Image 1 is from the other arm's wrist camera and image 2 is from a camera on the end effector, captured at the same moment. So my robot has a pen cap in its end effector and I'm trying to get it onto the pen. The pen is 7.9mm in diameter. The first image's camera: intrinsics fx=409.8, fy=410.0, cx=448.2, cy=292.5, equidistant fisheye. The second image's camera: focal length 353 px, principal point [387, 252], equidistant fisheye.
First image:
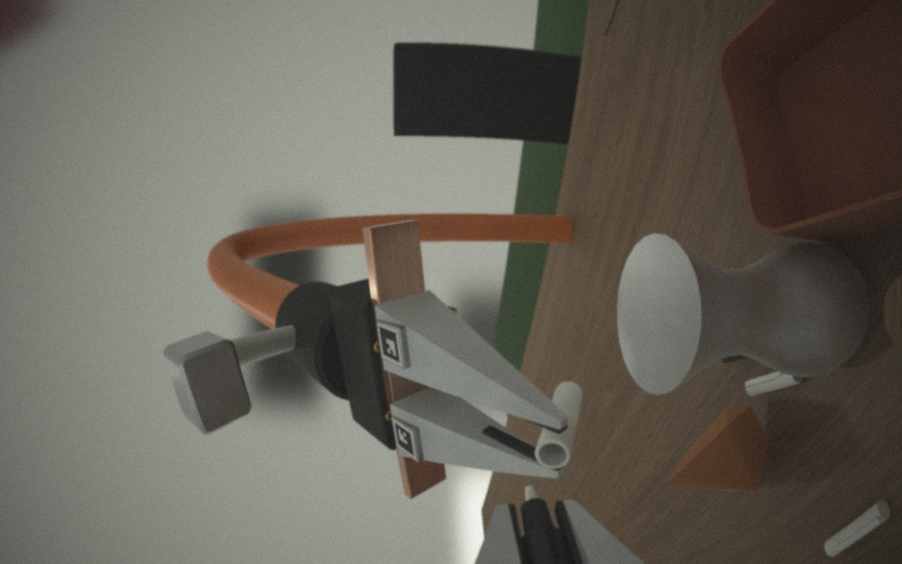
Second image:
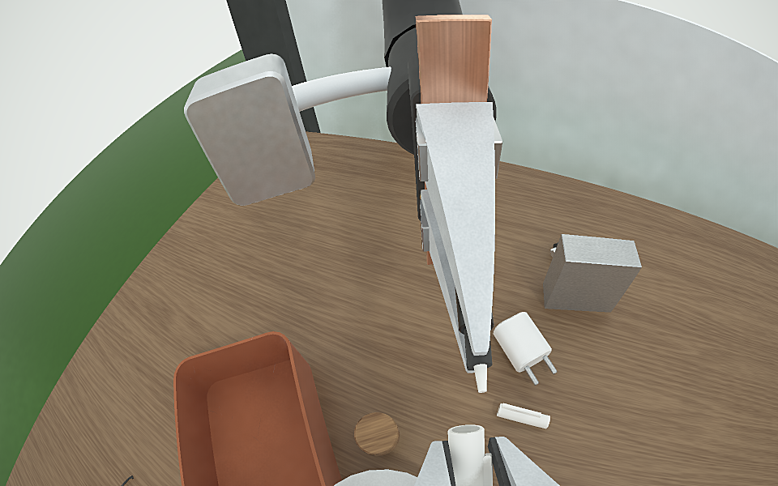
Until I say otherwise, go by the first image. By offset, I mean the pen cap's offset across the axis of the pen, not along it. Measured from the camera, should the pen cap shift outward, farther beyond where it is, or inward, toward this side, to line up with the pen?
Outward
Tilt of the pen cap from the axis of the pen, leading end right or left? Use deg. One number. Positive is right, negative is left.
-20
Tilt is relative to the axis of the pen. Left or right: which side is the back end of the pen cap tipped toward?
Right
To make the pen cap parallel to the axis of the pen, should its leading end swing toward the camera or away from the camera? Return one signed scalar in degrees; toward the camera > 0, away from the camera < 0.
-9
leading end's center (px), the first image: [552, 454]
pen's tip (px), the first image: [529, 488]
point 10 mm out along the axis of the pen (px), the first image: [523, 466]
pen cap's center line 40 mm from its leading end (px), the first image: [568, 396]
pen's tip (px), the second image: [482, 391]
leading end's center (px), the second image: [465, 429]
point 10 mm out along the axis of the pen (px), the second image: [485, 425]
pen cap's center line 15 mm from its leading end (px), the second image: [467, 474]
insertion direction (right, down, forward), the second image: [0.02, -0.81, 0.58]
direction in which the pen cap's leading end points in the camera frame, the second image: [-0.05, -0.97, 0.25]
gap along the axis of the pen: 9.6 mm
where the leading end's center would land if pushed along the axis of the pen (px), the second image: [464, 398]
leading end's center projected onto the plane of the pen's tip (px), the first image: [559, 475]
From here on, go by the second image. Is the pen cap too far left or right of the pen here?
left
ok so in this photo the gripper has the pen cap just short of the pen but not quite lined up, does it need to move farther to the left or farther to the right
farther to the right
